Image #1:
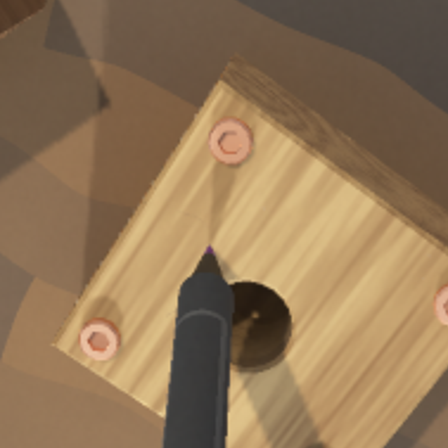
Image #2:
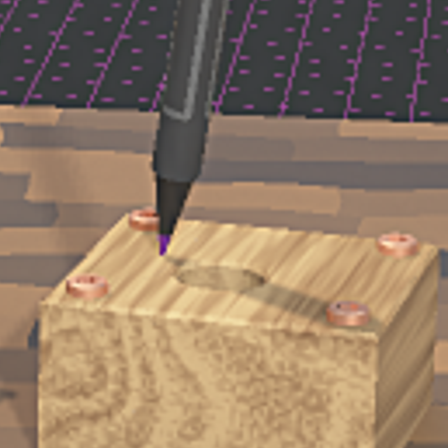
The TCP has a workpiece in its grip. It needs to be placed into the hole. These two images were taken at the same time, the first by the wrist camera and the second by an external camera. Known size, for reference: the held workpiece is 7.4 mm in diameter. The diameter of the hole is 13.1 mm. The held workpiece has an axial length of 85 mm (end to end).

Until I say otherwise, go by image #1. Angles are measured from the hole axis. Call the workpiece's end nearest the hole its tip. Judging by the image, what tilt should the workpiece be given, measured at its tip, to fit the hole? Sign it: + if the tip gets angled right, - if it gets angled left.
7°

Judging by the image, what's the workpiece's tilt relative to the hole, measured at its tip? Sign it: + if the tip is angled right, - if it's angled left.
-7°

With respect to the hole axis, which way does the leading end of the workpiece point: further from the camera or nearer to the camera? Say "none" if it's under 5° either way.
nearer

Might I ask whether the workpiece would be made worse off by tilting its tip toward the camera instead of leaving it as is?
Yes

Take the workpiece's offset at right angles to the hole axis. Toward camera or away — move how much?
9.4 mm away from the camera.

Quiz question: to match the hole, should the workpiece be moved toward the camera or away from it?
Away from it
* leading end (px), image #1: x=209, y=248
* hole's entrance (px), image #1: x=247, y=326
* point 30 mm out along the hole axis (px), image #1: x=228, y=403
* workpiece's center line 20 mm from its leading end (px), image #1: x=204, y=320
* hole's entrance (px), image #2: x=221, y=275
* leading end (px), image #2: x=162, y=254
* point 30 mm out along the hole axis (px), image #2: x=227, y=75
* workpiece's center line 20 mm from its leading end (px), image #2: x=182, y=132
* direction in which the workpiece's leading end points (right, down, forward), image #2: [-0.15, 0.85, 0.51]
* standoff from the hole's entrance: 0.2 mm
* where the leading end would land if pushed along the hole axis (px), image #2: x=162, y=255
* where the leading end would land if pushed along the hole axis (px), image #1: x=210, y=247

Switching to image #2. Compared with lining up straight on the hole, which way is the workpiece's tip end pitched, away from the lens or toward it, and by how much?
Away from the lens, 10°

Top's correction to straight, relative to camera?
10° away from the camera.
